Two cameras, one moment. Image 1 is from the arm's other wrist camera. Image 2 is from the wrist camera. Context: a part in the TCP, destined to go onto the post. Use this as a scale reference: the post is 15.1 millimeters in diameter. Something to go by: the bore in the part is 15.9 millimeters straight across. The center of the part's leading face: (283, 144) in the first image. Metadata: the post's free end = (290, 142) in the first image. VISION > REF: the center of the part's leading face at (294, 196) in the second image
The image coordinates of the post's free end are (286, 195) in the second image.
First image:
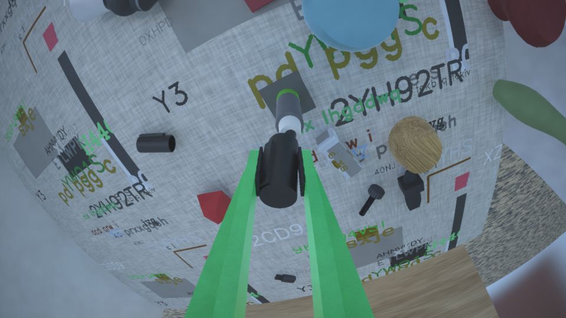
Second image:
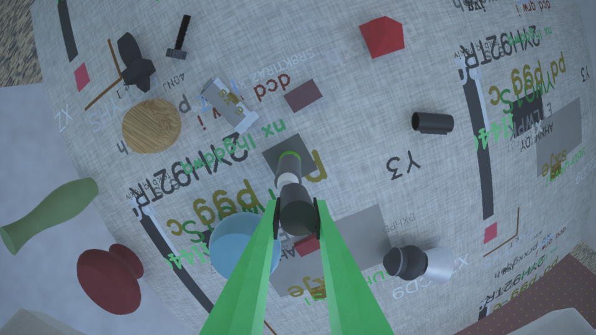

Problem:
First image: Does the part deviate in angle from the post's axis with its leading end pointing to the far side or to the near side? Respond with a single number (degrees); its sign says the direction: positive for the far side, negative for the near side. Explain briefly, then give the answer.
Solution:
Leading end at (283, 144)
30 mm back along its center line: (279, 182)
If it were straight, that would be at (283, 175)
The difference has a component of 7.1 px to the far side
At about 1.63 px/mm, that's 7.1 / 1.63 = 4.4 mm
Its back end leans asin(4.4 / 30) = 8° that way, so its leading end points to the near side
Final answer: -8

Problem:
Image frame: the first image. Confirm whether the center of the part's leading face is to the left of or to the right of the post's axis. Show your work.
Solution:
Leading end at (283, 144), post at (290, 142)
Gap along the axis ≈ 2.8 mm
Pushed straight on, it lands at (283, 142)
Its miss has a component of 7.7 px left
Scale that way ≈ 1.69 px/mm
Offset = 7.7 / 1.69 = 4.6 mm
Final answer: Left
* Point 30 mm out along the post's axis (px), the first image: (292, 171)
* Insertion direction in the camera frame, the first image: [0.00, -0.54, 0.84]
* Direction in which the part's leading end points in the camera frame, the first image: [0.07, -0.66, 0.75]
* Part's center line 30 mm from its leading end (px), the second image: (297, 212)
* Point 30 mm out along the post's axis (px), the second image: (284, 218)
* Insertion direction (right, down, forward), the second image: [0.00, -0.29, 0.96]
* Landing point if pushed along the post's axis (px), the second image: (294, 195)
